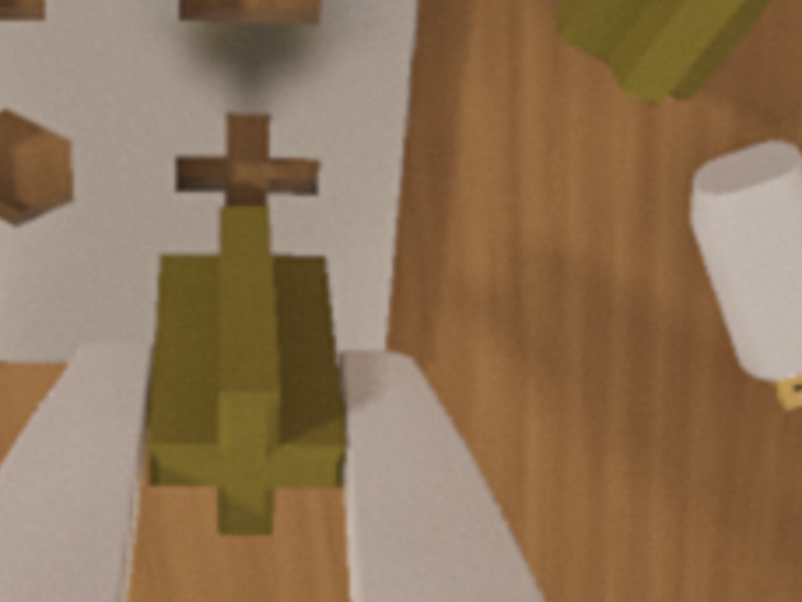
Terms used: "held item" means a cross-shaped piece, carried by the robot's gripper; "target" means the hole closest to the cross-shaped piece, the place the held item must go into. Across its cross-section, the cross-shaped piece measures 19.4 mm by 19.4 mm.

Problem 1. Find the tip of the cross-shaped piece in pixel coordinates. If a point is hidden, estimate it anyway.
(242, 267)

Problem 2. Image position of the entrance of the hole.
(246, 175)

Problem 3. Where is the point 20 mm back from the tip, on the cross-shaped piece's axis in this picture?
(245, 384)

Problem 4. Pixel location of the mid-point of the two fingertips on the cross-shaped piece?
(247, 360)

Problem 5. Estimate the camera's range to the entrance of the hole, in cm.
18.2 cm

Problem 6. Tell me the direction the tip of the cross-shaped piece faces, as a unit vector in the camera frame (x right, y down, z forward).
[0.00, -0.52, 0.85]

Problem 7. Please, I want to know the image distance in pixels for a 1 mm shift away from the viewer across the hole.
6.2

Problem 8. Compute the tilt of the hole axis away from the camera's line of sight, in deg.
32.9

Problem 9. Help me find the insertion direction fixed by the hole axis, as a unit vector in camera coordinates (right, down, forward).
[0.04, -0.51, 0.86]

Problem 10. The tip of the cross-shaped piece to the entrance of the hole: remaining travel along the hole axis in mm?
25.8 mm

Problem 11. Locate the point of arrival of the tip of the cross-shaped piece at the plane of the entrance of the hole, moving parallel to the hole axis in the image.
(246, 152)

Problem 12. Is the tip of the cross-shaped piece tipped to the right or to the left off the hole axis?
left

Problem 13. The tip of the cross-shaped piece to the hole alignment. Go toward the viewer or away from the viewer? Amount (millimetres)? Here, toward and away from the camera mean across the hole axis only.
3.7 mm away
